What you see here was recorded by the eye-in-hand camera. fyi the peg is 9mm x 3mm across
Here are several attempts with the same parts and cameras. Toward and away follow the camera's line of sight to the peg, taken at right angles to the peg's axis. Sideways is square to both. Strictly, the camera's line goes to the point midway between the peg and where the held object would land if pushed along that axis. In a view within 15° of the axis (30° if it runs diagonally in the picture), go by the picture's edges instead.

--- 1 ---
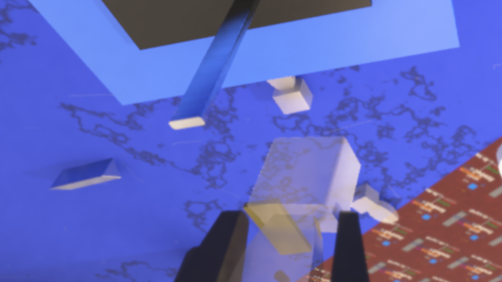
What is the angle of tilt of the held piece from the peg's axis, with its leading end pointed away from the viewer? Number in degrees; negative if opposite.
-7.9
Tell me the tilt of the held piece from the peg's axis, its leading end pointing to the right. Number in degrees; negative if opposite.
5.5
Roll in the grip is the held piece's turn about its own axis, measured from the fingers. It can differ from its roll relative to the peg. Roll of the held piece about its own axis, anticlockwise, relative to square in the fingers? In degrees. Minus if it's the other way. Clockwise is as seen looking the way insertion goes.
15.4
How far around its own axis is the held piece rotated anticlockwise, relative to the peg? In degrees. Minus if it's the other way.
0.9
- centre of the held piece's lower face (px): [318, 151]
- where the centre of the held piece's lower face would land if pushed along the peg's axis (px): [321, 135]

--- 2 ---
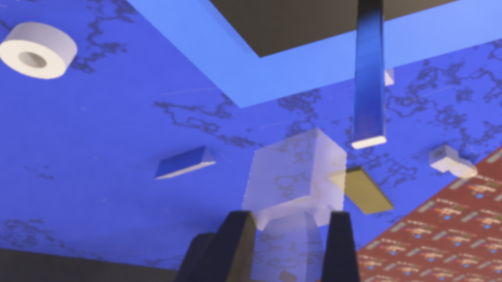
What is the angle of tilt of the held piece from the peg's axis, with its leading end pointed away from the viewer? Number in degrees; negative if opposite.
1.9
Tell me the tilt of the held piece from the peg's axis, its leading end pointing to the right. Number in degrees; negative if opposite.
1.1
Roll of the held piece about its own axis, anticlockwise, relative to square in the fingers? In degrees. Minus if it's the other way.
29.6
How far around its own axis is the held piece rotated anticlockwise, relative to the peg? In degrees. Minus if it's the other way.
8.9
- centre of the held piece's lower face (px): [301, 151]
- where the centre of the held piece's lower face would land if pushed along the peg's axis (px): [302, 143]

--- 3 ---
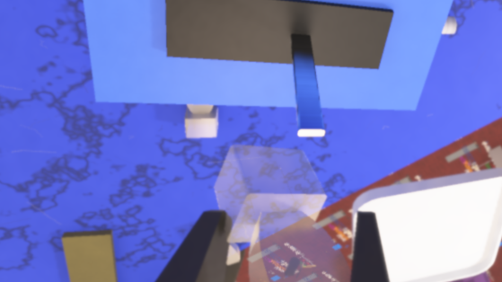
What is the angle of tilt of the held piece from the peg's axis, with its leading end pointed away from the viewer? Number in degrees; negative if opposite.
6.2
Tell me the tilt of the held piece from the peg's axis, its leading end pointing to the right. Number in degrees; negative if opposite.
-14.3
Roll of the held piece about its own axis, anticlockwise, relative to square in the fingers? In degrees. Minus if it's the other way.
-27.7
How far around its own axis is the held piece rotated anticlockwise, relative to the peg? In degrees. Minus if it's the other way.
-16.4
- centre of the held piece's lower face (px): [260, 168]
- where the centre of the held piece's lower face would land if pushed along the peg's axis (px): [261, 88]

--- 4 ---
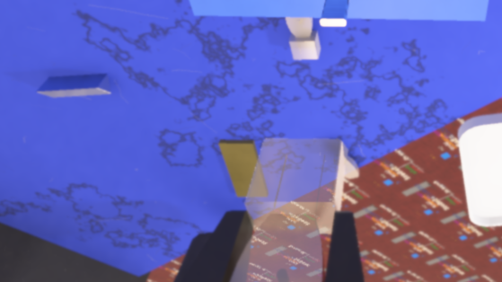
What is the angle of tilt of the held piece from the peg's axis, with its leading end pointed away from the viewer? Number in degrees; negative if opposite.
0.0
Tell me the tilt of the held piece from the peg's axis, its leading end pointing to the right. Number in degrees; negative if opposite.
0.0
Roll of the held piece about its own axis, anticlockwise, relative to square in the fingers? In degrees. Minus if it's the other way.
0.0
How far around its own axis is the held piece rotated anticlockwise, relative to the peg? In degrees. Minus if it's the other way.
0.0
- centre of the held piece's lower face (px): [306, 154]
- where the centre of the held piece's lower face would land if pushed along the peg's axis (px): [333, 22]

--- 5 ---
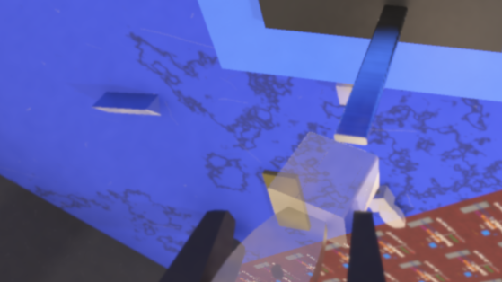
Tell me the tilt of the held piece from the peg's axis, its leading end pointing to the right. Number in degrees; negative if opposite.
11.6
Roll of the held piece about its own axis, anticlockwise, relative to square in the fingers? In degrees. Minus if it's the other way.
0.1
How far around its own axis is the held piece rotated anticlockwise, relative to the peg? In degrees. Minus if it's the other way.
-2.0
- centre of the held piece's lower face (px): [344, 158]
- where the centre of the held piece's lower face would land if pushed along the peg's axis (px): [351, 139]

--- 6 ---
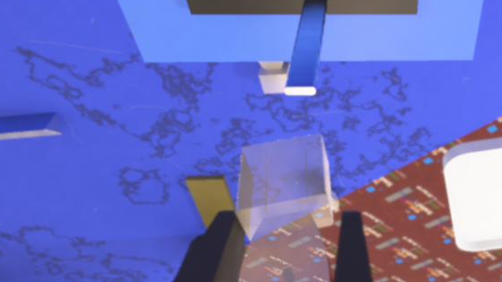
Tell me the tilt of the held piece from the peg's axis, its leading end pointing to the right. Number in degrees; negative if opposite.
-8.1
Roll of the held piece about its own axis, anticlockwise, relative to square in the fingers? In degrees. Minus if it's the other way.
3.2
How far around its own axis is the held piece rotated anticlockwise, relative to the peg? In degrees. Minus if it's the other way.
3.9
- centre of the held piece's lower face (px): [287, 155]
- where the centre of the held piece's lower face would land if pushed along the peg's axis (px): [299, 86]

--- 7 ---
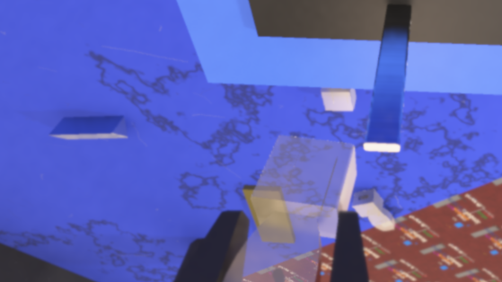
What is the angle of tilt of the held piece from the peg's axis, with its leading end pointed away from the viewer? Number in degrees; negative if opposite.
-0.9
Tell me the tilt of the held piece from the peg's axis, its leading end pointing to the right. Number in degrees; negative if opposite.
4.2
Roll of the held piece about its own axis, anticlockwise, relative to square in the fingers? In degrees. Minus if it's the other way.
0.0
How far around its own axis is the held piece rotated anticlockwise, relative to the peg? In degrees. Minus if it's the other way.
-1.6
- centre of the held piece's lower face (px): [318, 155]
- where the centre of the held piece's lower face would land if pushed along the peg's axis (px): [319, 152]

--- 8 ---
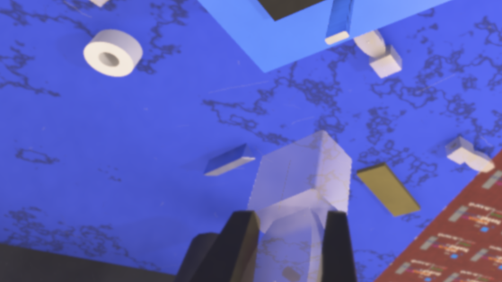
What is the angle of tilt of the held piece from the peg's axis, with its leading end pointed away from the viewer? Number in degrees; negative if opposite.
4.4
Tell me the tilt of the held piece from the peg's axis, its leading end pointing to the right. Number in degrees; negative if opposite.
-0.4
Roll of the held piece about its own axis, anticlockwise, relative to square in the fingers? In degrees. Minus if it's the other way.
30.7
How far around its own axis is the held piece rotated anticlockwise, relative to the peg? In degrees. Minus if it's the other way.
3.7
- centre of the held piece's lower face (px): [307, 157]
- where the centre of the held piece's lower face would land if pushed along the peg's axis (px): [333, 29]
